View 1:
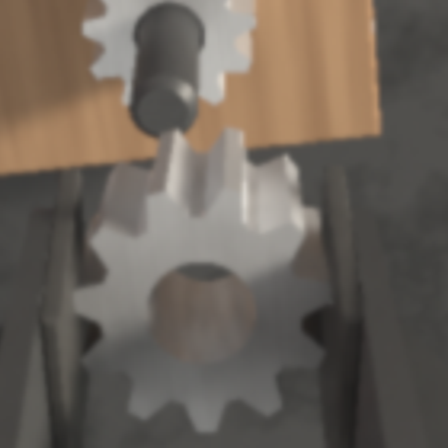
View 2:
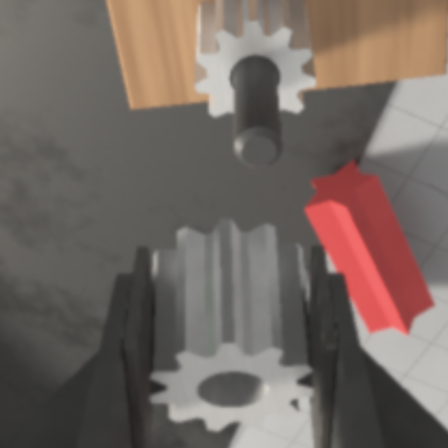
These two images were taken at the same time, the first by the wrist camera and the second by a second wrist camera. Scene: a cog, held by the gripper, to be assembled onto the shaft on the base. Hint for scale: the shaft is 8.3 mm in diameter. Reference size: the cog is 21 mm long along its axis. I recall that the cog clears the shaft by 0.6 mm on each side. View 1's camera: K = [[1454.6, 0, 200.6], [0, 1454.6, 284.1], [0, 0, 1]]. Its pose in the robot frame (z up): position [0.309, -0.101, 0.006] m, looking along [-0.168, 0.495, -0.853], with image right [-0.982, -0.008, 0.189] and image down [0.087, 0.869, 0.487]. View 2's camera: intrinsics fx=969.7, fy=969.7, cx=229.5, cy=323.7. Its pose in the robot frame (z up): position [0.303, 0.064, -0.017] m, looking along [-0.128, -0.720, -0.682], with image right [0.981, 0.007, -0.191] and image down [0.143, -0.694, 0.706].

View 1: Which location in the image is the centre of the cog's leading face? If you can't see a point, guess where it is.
(205, 236)

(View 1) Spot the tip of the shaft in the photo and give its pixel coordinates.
(163, 112)

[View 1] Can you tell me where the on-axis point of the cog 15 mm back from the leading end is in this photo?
(202, 290)

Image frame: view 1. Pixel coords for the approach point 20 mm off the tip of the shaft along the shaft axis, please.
(157, 190)

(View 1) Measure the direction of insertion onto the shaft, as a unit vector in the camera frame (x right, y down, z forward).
[0.01, -0.52, 0.86]

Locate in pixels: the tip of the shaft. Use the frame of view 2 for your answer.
(258, 151)

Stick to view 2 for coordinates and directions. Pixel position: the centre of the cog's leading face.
(229, 269)

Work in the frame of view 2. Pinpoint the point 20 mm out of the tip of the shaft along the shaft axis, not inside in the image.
(262, 226)

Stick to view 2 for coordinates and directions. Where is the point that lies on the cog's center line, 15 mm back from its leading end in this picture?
(231, 355)

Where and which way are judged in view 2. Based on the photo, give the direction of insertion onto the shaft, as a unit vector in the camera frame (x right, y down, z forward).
[-0.01, -0.70, 0.71]

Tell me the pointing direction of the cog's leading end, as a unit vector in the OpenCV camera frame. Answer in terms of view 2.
[-0.02, -0.82, 0.57]

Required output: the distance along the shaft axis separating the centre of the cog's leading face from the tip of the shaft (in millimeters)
30.1 mm

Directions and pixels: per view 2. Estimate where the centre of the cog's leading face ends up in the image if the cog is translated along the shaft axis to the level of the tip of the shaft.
(227, 152)

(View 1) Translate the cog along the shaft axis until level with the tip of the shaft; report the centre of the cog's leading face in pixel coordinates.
(208, 111)

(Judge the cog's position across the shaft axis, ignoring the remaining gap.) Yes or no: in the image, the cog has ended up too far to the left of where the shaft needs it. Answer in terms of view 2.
Yes

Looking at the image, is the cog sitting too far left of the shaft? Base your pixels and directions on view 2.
Yes

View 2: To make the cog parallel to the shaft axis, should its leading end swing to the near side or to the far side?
far side

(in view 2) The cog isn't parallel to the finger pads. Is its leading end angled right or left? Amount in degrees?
left, 1 degree

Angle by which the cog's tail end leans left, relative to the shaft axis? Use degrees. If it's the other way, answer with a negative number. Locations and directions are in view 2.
0

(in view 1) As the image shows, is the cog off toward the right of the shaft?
Yes

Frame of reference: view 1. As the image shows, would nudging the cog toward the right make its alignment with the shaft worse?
Yes
